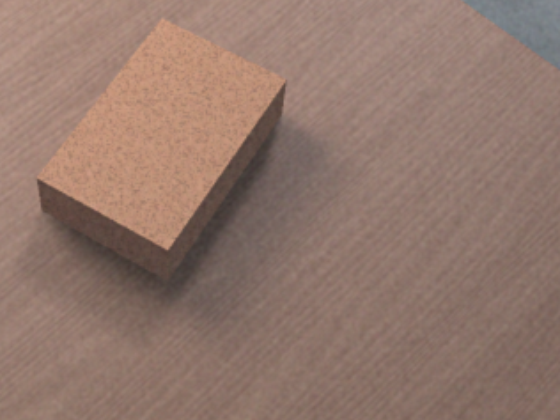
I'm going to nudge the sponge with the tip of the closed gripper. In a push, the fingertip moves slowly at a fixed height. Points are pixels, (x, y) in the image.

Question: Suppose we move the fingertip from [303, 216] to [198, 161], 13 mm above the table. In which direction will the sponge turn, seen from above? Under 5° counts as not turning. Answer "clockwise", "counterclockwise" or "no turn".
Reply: no turn
